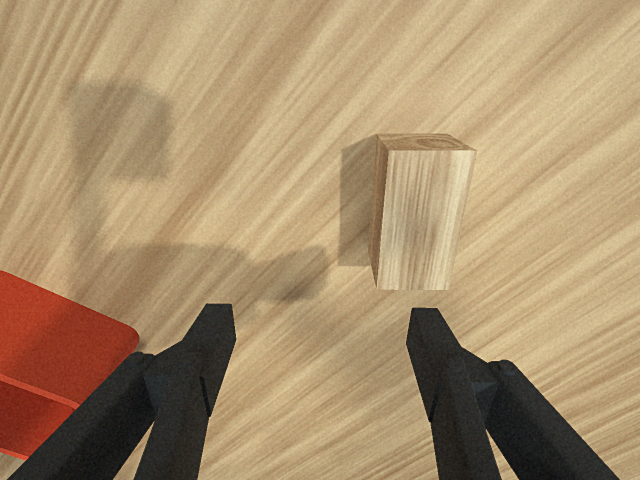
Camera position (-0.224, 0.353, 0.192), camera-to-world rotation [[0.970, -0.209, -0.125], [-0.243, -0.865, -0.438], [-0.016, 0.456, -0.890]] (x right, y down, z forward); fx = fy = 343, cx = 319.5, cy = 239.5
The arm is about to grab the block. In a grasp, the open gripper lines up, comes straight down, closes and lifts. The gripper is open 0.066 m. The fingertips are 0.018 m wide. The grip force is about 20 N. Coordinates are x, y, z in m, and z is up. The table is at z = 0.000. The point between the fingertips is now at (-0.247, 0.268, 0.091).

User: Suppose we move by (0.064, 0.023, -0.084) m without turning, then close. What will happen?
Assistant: It's held firmly, and lifts cleanly.

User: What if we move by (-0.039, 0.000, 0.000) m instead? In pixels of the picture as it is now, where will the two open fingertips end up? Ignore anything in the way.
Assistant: (140, 340) and (308, 344)

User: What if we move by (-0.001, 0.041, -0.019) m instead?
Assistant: (205, 205) and (380, 209)

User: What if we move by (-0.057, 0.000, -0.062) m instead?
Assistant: (164, 267) and (282, 269)

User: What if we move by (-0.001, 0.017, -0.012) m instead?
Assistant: (224, 268) and (393, 272)

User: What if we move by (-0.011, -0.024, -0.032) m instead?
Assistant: (245, 320) and (378, 323)

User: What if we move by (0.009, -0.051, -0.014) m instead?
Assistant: (297, 381) and (436, 384)

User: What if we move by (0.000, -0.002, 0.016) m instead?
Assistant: (225, 356) and (418, 361)

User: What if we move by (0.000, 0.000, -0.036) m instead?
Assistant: (252, 272) and (392, 274)
